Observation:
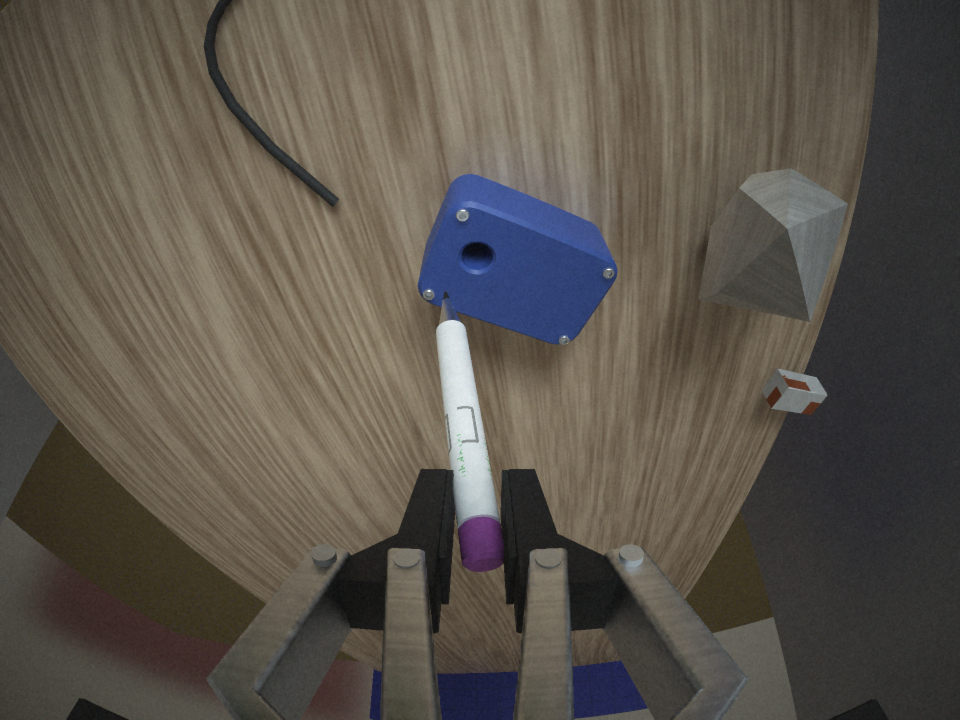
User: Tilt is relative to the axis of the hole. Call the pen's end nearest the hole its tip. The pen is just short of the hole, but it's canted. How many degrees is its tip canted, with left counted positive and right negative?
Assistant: +8°
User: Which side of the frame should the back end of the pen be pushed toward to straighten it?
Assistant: Left
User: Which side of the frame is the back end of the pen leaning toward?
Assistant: Right
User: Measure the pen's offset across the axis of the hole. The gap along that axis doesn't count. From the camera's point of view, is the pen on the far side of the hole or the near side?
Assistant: The far side
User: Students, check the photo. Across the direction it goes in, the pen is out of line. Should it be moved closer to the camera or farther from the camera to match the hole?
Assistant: Closer
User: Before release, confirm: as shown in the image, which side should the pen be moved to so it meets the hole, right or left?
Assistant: Right
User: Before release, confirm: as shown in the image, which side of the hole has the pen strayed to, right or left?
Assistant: Left
